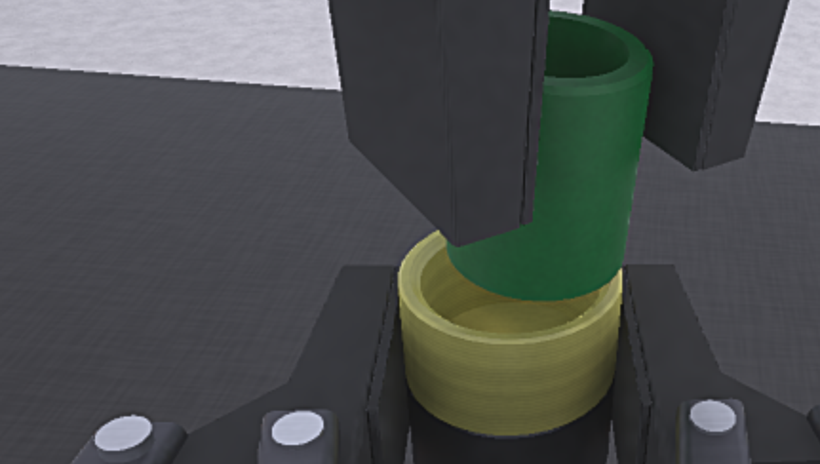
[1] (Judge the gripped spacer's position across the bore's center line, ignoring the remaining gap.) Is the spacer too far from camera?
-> No

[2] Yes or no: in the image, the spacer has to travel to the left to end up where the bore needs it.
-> Yes

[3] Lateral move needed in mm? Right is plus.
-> -2.8 mm

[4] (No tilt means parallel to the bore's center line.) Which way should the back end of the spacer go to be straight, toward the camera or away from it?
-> Away from the camera, by 2°.

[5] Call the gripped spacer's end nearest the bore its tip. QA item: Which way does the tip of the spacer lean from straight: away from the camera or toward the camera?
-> The tip leans 2° away from the camera.

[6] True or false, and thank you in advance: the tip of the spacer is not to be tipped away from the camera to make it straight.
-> True

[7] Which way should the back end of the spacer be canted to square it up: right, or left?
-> It should be canted left.
